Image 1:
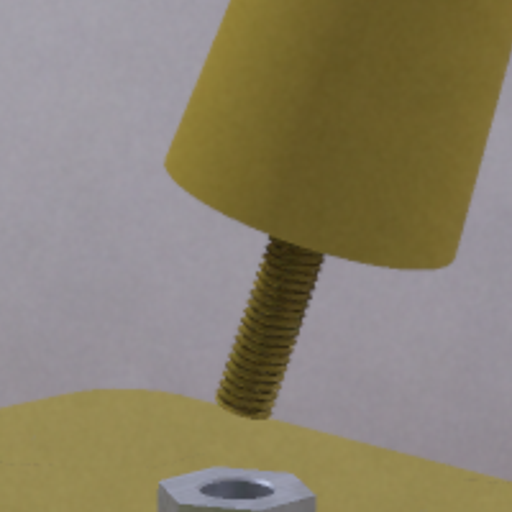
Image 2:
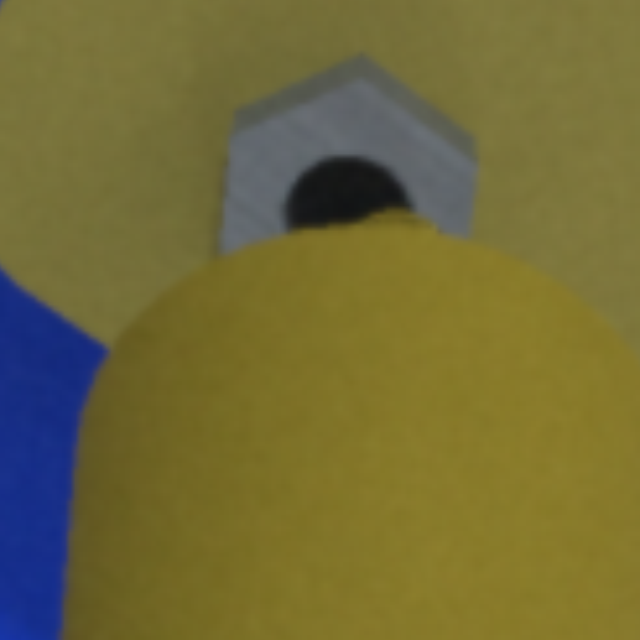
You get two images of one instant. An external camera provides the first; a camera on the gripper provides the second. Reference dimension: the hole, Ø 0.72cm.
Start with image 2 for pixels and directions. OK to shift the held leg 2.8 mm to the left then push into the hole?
Not yet. Swing the held leg's tail end 3° to the right and 17° toward the top of the picture, pivoting on its leading end. Then make that move, and guide it straight in.

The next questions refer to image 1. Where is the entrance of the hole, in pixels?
(236, 488)

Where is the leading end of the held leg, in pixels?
(242, 407)

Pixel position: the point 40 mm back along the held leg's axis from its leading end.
(372, 25)

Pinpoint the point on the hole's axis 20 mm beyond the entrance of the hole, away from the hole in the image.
(242, 285)

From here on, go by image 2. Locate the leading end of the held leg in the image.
(398, 257)

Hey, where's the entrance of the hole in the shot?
(347, 223)

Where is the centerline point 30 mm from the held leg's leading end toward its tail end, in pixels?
(366, 603)

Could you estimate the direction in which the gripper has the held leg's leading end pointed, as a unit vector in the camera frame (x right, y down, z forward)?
[0.04, -0.72, 0.69]

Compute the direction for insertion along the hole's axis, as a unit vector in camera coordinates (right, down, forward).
[-0.01, -0.49, 0.87]

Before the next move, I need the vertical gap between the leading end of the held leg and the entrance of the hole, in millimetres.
7.3 mm

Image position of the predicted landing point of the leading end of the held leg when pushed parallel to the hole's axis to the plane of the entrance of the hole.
(398, 222)

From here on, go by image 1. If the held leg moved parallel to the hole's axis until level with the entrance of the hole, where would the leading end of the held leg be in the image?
(240, 480)

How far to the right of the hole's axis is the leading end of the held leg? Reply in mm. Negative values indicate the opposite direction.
0.4

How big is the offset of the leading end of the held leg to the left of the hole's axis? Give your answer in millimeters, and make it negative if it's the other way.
-0.4

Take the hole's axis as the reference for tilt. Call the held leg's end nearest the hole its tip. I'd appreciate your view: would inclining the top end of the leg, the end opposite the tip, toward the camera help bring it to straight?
No

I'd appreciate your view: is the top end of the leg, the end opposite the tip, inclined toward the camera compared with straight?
Yes
